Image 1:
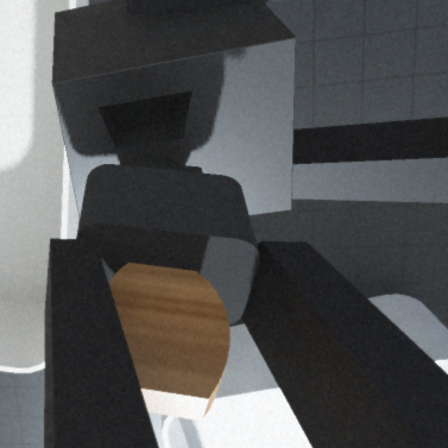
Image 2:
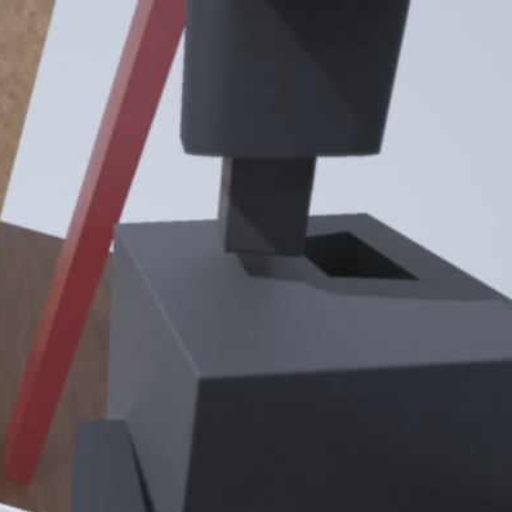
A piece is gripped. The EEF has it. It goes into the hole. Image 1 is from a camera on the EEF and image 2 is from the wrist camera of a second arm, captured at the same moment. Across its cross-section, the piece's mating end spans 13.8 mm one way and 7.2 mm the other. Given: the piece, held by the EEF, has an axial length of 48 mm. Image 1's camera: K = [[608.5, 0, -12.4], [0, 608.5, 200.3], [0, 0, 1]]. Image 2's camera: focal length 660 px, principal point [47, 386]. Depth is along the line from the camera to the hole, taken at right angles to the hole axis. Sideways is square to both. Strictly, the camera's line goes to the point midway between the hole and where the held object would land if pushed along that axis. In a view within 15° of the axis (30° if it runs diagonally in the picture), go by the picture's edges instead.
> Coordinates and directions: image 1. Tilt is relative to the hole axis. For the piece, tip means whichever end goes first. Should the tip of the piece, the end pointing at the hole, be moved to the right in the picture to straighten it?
No
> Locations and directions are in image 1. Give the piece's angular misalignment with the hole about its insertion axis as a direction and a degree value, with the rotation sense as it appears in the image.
clockwise 14 deg
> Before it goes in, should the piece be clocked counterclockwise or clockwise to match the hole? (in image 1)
counterclockwise
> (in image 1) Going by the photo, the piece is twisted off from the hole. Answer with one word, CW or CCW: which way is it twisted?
CW
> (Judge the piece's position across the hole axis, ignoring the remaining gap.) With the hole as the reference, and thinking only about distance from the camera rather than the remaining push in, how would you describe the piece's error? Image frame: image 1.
Further from the camera than the target
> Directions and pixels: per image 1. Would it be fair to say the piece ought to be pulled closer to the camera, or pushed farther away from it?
pulled
